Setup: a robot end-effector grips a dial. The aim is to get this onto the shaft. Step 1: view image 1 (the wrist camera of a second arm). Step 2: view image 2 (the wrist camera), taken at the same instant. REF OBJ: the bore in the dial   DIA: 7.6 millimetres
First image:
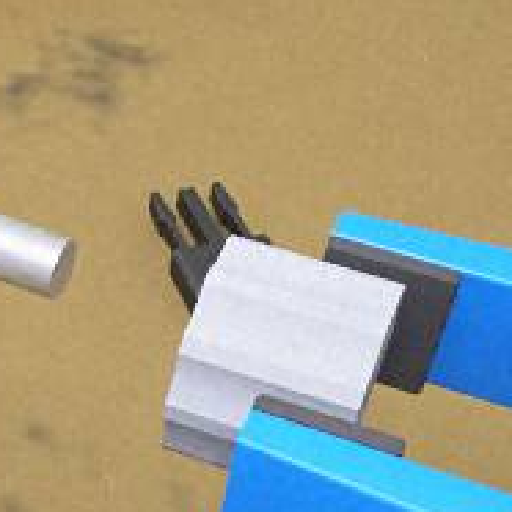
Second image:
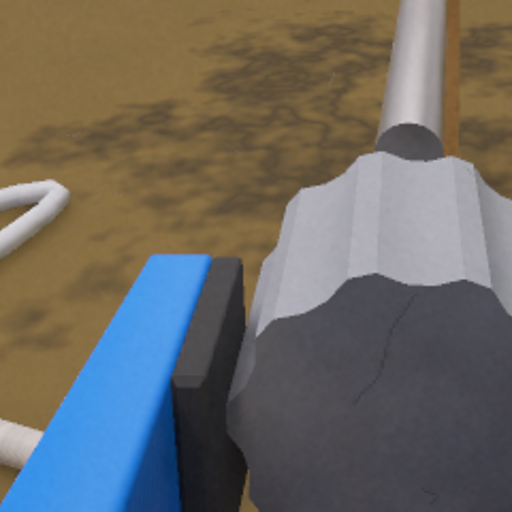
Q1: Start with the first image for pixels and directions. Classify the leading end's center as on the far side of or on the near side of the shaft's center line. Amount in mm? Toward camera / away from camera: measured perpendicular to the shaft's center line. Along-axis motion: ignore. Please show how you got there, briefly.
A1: The first image: leading end at (201, 342), shaft at (62, 270)
The second image: leading end at (405, 280), shaft at (409, 154)
Let g be the gap along the axis, d the offset away from the first image's camera, and s the offset downward in the first image
s ≈ 2.3 mm
In the first image it looks 17.5 mm out along the axis: 0.96 g + 0.29 d = 17.5
In the second image it looks 0.8 mm across the axis (right is positive): 0.78 d - 0.63 s = 0.8
Solving: g = 17.4 mm, d = 2.9 mm
Final answer: 2.9 mm to the far side
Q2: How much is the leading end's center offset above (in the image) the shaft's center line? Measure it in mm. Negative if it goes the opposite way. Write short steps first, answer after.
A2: Leading end at (201, 342), shaft at (62, 270)
Gap along the axis ≈ 17.5 mm
Pushed straight on, it lands at (62, 291)
Its miss has a component of 19.8 px toward the bottom of the picture
Scale that way ≈ 8.7 px/mm
Offset = 19.8 / 8.7 = 2.3 mm
Final answer: -2.3
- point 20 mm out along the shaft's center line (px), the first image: (226, 330)
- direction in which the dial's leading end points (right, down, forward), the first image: [-0.91, -0.32, 0.28]
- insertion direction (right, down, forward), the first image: [-0.88, -0.36, 0.29]
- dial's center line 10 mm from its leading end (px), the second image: (405, 350)
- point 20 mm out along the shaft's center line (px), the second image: (398, 260)
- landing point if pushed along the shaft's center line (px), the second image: (413, 185)
